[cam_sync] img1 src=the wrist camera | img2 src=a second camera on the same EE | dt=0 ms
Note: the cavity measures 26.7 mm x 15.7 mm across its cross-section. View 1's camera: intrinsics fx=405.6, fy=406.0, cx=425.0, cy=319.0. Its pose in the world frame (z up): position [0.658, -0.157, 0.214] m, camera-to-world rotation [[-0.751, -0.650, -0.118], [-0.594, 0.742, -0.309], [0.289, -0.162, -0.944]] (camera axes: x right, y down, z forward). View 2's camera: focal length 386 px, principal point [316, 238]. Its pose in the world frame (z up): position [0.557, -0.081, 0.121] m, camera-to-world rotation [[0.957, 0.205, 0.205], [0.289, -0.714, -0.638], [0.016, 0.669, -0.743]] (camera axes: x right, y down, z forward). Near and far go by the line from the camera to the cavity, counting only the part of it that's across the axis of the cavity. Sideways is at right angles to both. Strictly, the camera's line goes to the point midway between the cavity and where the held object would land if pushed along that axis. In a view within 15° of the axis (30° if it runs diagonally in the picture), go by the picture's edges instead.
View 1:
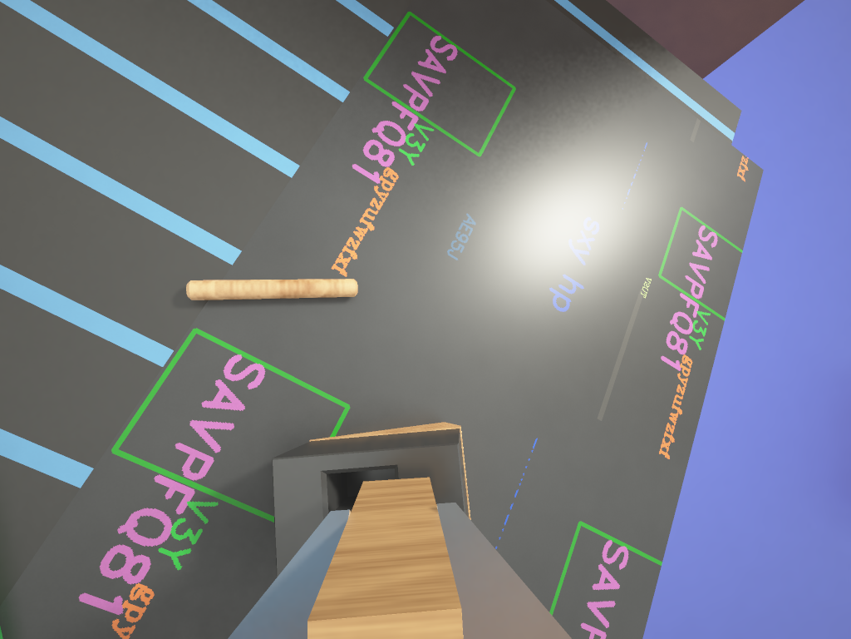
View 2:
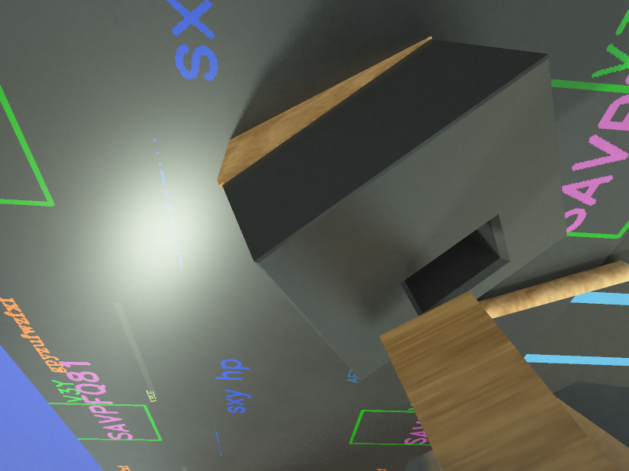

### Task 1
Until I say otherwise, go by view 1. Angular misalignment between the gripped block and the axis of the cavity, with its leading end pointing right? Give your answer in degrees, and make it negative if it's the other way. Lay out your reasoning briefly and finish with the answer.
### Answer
Leading end at [397, 497]
50 mm back along its center line: [393, 561]
If it were straight, that would be at [362, 563]
The difference has a component of 30.5 px right
At about 4.26 px/mm, that's 30.5 / 4.26 = 7.2 mm
Its rear end leans asin(7.2 / 50) = 8° that way, so its leading end points left
So: -8

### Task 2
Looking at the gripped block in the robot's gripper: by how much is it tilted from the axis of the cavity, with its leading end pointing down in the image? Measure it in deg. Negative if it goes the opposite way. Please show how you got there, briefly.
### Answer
Leading end at [397, 497]
50 mm back along its center line: [393, 561]
If it were straight, that would be at [362, 563]
The difference has a component of 1.9 px up in the image
At about 4.63 px/mm, that's 1.9 / 4.63 = 0.4 mm
Its rear end leans asin(0.4 / 50) = 0° that way
So: 0

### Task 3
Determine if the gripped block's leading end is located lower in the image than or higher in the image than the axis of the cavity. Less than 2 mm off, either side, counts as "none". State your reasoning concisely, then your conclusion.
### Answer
Leading end at [397, 497], cavity at [360, 493]
Gap along the axis ≈ 8.7 mm
Pushed straight in, it lands at [401, 490]
Its miss has a component of 4.3 px up in the image
Scale that way ≈ 2.79 px/mm
Offset = 4.3 / 2.79 = 1.5 mm
So: none
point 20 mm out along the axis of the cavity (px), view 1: [345, 511]
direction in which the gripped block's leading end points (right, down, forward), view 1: [-0.05, 0.14, 0.99]
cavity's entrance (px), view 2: [458, 271]
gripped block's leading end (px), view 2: [430, 327]
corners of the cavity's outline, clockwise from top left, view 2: [407, 283], [494, 222], [504, 260], [425, 316]
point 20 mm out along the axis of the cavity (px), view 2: [516, 321]
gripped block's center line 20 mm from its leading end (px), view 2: [475, 400]
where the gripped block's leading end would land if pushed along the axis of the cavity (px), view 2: [410, 305]

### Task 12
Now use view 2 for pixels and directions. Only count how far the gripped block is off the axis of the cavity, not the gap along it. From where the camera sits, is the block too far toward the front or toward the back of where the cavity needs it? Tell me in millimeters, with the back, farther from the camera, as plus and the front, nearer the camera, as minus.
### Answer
-3.3 mm
